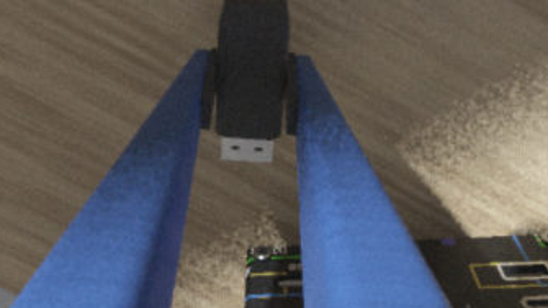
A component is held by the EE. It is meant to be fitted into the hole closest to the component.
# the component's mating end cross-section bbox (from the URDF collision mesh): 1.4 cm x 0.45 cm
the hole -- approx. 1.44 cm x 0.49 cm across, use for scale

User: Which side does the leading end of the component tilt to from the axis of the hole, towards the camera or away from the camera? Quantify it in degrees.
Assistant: Away, 3.5 degrees
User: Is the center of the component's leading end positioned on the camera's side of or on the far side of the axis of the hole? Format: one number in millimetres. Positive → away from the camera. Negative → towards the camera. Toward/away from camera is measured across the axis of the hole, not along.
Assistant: 3
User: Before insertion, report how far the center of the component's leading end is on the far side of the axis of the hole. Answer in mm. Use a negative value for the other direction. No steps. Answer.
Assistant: 3
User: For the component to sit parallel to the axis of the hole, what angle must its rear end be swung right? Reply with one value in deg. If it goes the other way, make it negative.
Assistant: -9.0
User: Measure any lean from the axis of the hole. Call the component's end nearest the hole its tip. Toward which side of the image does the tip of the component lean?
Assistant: Left
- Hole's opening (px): (297, 280)
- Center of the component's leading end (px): (246, 156)
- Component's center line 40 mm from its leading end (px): (254, 25)
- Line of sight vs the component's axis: 54.8 degrees
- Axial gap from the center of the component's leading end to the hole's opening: 42 mm
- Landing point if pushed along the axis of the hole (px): (262, 275)
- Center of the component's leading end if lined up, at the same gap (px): (284, 159)
